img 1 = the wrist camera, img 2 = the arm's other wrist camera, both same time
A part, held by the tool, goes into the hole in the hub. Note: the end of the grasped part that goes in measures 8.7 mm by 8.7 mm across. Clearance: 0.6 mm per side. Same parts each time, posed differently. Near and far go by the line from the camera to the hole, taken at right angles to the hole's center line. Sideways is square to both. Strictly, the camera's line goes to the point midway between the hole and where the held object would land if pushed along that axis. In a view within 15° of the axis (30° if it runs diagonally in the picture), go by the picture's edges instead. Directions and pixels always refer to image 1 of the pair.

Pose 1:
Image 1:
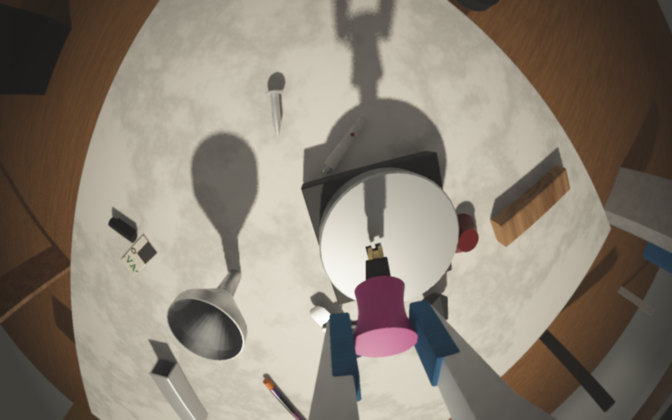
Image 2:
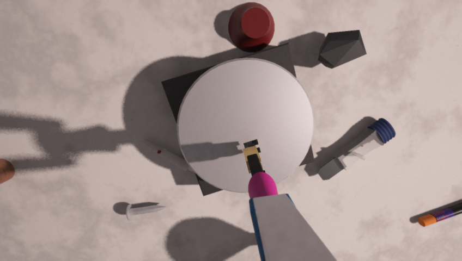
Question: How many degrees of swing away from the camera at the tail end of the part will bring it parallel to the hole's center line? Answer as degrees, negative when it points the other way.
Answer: 5

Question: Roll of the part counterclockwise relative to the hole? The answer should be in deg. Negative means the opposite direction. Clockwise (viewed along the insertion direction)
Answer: -2

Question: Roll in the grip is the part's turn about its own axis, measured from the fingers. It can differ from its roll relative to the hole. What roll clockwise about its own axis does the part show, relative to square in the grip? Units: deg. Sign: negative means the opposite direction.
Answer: -7

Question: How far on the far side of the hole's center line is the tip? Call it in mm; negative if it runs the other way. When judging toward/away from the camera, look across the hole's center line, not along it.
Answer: -2.5

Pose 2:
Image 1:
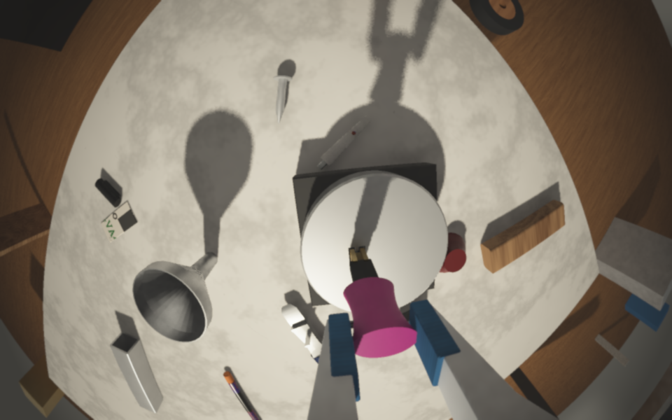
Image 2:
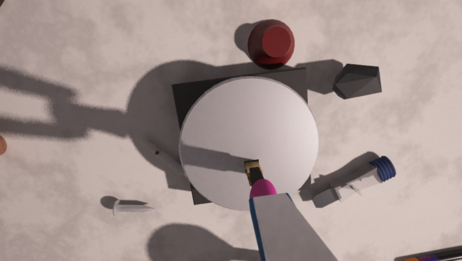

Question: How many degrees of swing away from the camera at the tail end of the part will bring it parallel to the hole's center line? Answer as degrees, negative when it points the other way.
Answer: 0

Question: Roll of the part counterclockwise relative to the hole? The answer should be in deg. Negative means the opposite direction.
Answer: 0

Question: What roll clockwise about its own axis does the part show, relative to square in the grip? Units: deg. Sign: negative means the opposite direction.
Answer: 0

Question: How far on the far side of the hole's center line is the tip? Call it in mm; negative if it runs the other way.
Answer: 0.0

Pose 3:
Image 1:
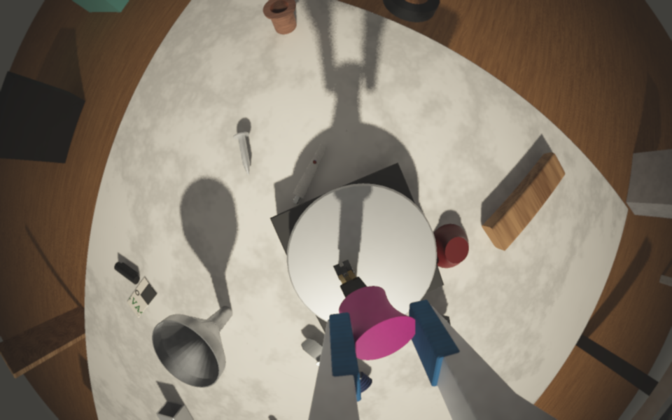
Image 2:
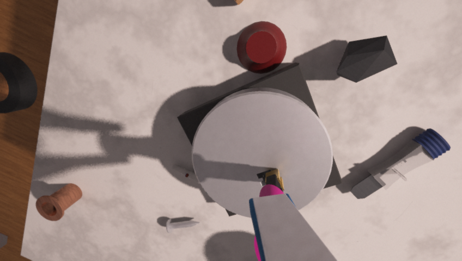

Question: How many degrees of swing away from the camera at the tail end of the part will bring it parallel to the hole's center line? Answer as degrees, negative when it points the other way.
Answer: 2

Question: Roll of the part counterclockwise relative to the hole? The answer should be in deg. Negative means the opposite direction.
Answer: 1

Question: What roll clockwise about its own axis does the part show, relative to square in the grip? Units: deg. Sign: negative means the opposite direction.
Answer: -18

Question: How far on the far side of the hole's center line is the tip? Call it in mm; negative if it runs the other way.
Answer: 5.5

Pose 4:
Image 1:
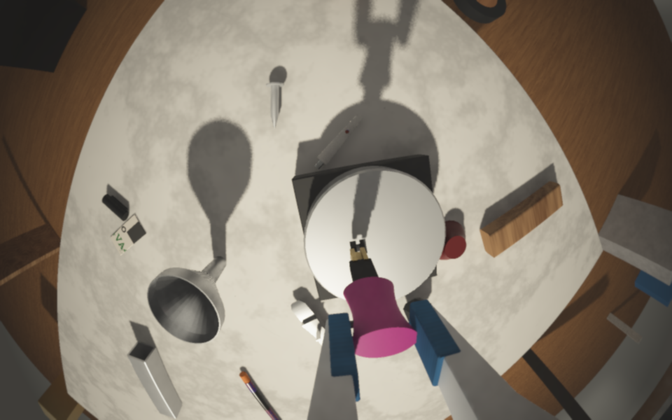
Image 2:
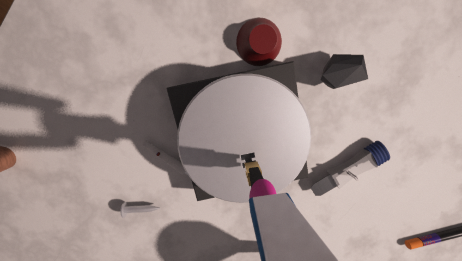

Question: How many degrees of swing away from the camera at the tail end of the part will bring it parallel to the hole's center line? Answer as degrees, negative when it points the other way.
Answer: 0

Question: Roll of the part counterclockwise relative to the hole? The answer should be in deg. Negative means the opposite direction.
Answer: -4

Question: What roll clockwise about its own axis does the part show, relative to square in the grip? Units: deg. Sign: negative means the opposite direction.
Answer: 0

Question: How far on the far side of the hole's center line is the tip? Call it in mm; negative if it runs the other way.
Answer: 0.1
